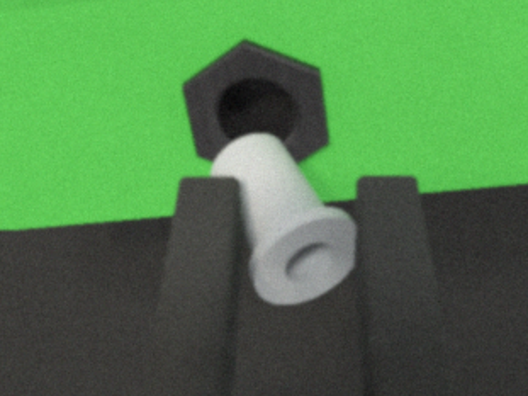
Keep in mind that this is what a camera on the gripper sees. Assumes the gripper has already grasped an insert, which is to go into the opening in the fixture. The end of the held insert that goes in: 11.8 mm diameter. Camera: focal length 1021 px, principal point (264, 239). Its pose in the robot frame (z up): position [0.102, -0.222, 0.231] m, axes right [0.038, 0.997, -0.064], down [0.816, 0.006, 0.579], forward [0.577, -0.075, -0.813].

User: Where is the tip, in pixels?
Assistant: (248, 166)
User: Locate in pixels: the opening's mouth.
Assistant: (256, 117)
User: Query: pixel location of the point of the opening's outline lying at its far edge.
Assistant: (251, 151)
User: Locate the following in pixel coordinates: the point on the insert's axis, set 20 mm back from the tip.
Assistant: (307, 259)
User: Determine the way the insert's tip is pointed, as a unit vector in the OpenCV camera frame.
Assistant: [-0.41, -0.67, 0.62]
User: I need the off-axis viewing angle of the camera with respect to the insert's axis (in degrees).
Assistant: 48 deg
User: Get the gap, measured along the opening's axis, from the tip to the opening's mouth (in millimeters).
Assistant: 9.9 mm
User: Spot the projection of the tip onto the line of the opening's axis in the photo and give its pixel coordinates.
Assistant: (251, 150)
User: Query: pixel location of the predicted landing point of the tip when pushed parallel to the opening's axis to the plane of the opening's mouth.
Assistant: (253, 132)
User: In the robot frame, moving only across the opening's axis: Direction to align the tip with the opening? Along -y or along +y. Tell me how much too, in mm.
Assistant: +y, 0.6 mm
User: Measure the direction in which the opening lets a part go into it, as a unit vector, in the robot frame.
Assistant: [0.00, 0.00, -1.00]
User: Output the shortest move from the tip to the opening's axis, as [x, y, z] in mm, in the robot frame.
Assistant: [-2.6, 0.6, 0.0]
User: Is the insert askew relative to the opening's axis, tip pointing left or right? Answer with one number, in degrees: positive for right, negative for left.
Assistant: -29
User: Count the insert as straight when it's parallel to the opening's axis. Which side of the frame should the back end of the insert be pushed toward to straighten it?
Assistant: Left
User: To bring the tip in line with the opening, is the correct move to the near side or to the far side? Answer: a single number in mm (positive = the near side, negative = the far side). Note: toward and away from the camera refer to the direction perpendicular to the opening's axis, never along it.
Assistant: 2.7
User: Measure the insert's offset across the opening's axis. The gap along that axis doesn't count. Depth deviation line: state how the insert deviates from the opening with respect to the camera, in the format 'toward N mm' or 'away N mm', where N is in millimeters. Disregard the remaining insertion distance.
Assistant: away 2.7 mm
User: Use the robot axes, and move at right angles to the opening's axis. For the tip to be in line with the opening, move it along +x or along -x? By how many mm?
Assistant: -x, 2.6 mm
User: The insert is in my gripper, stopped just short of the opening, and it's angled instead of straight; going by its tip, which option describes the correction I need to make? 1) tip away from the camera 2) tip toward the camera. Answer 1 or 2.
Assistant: 1
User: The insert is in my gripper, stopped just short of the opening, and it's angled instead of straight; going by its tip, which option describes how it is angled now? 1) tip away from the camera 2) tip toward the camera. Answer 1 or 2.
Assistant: 2
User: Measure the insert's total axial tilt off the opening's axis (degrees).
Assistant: 30 deg
